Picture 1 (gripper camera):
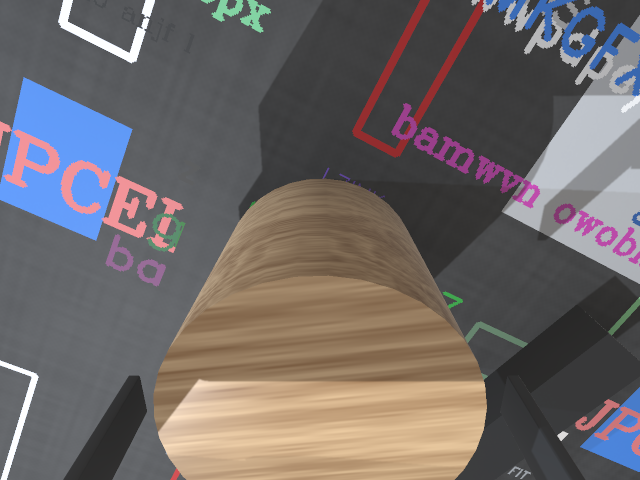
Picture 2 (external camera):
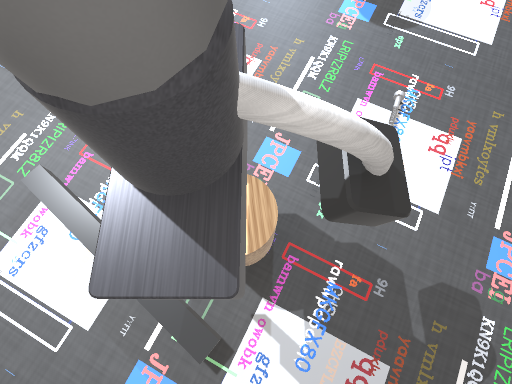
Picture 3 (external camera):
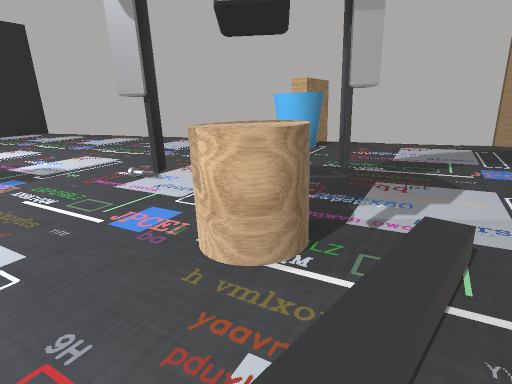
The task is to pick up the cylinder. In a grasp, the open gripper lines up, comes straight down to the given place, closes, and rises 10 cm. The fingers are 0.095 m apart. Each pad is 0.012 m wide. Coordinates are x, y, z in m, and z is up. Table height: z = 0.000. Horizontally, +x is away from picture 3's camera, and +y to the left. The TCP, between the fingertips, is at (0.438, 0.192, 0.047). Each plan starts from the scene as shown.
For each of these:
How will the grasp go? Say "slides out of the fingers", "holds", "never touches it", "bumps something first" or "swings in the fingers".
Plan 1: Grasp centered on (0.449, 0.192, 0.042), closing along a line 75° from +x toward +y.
holds
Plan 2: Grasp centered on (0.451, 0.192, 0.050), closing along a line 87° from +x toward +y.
holds
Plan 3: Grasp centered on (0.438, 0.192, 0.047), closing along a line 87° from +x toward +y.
holds
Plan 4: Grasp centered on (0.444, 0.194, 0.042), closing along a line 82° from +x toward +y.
holds
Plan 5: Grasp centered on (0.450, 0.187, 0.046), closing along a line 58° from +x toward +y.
holds
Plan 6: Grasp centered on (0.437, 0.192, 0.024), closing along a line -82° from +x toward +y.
holds
